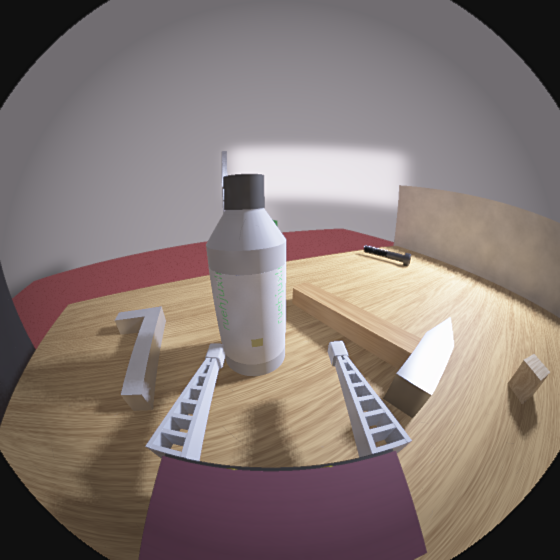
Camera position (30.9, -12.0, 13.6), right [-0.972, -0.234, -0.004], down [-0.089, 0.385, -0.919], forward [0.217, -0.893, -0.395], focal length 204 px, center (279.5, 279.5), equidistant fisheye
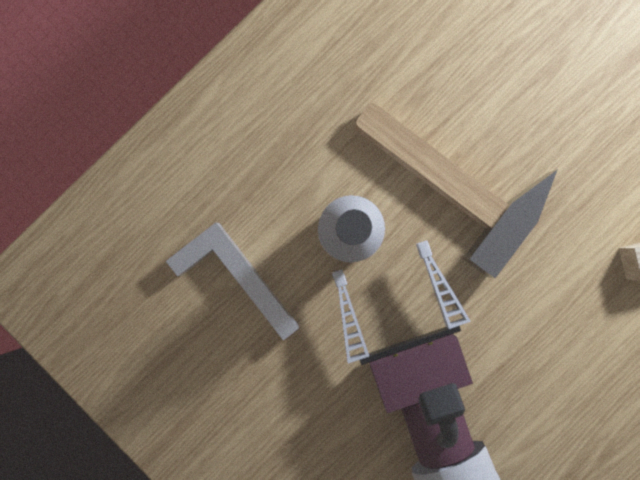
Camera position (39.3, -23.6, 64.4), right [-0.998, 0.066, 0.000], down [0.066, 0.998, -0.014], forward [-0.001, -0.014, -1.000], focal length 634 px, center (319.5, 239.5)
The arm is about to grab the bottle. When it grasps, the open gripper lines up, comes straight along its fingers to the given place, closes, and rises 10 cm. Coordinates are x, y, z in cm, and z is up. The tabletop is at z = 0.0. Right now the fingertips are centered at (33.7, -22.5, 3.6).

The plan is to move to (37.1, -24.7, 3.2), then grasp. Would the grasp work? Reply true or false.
true

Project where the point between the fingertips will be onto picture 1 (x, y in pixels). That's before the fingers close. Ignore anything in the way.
(244, 329)

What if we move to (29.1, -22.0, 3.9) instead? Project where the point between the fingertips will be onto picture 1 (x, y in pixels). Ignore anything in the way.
(342, 359)

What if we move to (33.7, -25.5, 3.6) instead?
(285, 325)

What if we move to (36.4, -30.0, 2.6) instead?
(269, 305)

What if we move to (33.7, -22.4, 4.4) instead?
(275, 342)

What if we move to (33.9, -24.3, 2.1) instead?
(279, 348)

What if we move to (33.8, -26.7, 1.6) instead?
(288, 335)
